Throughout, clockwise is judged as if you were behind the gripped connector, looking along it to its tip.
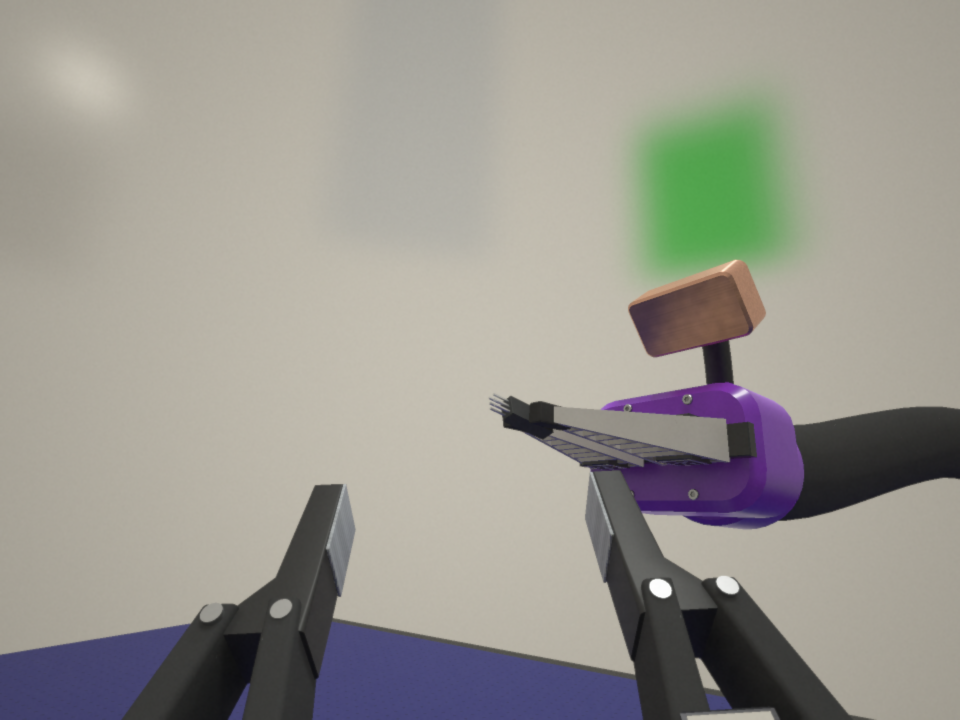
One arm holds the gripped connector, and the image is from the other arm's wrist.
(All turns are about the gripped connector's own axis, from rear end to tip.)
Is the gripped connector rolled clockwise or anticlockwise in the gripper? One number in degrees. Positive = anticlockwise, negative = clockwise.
-25
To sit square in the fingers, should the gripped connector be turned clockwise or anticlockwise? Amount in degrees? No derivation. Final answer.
Anticlockwise, 25°
